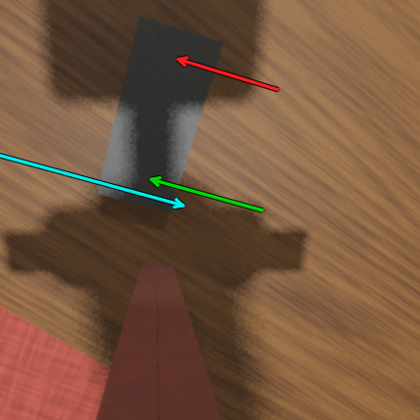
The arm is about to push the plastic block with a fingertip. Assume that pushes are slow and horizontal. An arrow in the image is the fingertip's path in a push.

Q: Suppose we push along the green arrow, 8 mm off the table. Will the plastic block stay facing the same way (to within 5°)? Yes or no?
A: No
